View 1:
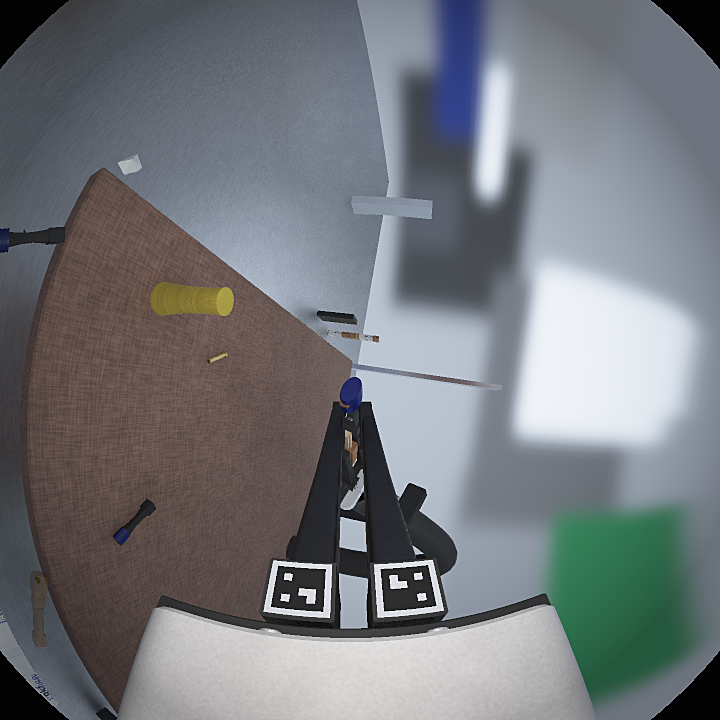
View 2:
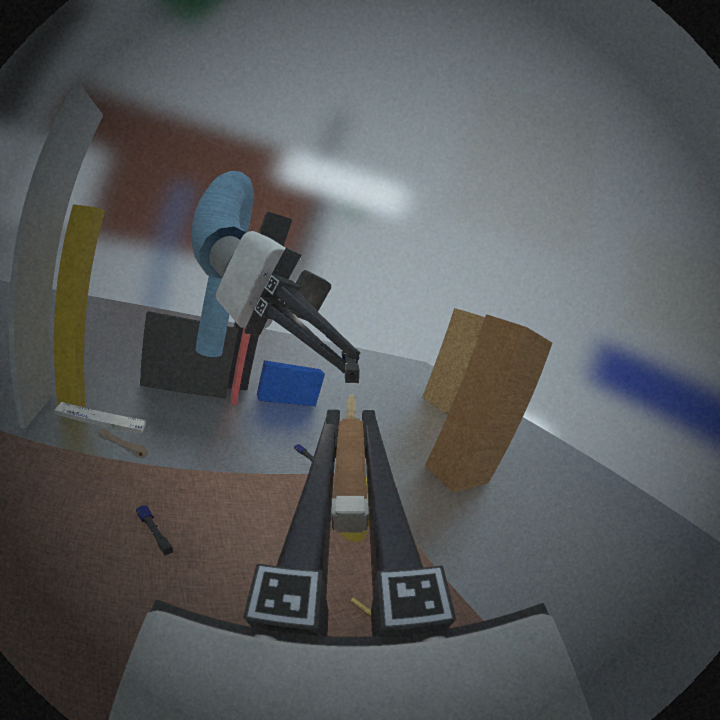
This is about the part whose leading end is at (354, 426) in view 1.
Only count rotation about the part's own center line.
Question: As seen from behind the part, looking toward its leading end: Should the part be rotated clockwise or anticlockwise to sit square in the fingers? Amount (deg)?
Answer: Anticlockwise, 27 deg
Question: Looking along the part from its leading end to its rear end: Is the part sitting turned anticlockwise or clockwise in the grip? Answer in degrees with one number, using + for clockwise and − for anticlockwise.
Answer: -27
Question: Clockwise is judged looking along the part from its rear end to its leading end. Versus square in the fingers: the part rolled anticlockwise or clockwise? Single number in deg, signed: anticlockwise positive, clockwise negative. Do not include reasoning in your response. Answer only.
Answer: -27
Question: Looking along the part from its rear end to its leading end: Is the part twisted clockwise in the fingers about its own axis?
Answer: Yes
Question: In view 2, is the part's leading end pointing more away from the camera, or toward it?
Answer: Toward
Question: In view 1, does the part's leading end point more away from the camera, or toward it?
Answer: Away
